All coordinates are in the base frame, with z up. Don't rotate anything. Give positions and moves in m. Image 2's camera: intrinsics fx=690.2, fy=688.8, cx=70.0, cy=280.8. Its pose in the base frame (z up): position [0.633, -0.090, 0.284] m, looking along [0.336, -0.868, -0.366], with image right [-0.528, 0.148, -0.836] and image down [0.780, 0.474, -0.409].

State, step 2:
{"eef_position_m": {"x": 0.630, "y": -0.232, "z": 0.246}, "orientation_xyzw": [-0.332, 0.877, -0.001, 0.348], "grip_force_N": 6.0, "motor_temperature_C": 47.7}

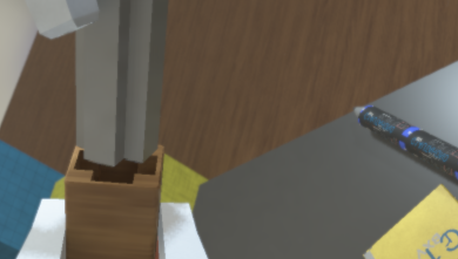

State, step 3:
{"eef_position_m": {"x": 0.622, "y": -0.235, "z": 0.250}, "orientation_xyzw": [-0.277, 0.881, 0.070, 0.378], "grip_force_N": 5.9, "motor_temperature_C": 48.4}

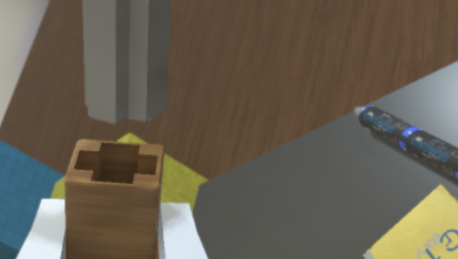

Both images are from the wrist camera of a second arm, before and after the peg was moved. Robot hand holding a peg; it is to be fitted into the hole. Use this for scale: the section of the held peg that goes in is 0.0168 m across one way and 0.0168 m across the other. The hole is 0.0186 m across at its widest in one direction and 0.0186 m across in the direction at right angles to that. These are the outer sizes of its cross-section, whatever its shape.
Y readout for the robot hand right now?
-0.235
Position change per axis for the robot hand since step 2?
{"x": -0.008, "y": -0.003, "z": 0.004}
